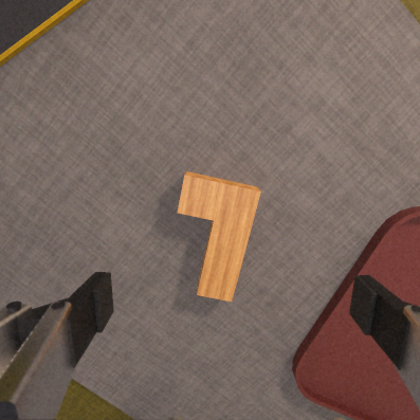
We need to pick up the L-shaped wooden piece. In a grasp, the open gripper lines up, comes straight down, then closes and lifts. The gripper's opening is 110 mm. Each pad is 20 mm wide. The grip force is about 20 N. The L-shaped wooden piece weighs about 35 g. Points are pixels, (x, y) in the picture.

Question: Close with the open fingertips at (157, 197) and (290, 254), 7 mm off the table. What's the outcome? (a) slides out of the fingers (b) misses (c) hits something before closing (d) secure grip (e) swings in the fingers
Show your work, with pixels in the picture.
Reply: Way in: clear.
The fingers overlap it by 12 mm from their tips.
Width at the pads: 56 mm
Once gripped, the pads press on it about 5° from head-on.
Weight: about 35 g
Center of mass: (220, 231), 9 mm horizontally from the middle of where it's gripped
The pads can hold that.
Answer: d
